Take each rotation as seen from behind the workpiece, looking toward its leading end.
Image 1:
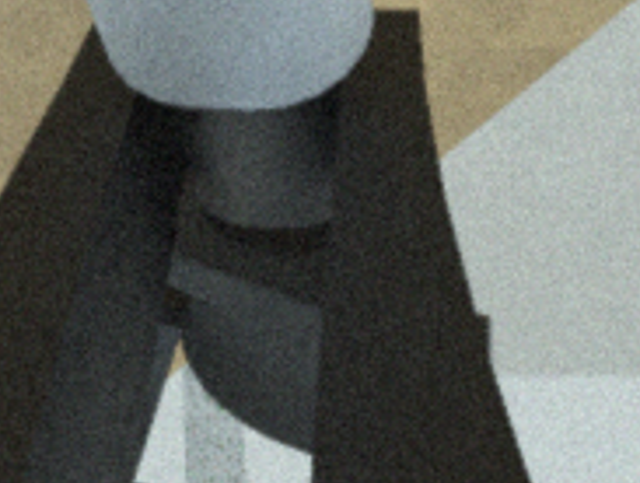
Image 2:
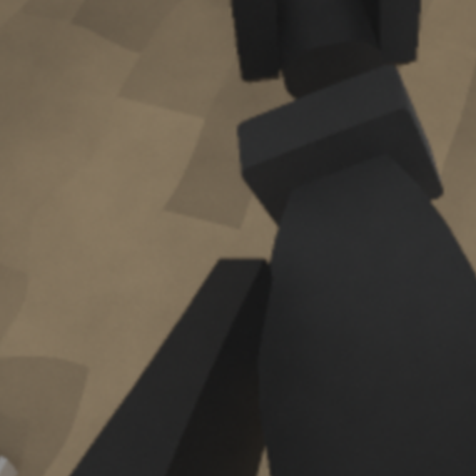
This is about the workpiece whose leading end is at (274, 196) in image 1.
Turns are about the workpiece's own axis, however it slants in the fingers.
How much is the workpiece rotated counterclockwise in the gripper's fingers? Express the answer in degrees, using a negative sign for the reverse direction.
+11.5
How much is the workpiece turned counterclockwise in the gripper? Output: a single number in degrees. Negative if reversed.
+11.5
